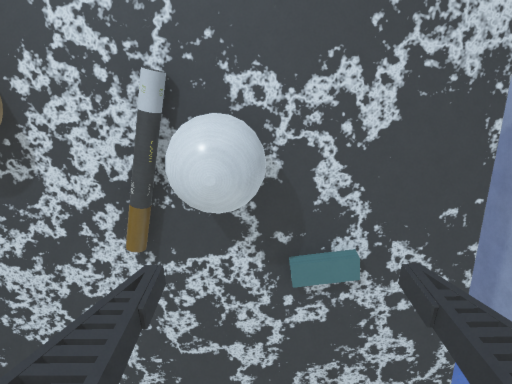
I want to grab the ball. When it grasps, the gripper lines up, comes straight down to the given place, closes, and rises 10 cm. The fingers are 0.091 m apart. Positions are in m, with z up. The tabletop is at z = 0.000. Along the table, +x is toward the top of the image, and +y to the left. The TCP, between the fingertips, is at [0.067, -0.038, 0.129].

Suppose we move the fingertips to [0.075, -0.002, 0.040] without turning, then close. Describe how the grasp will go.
It's held firmly, and lifts cleanly.

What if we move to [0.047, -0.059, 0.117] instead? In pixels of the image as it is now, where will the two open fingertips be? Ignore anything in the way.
[222, 294] and [425, 293]
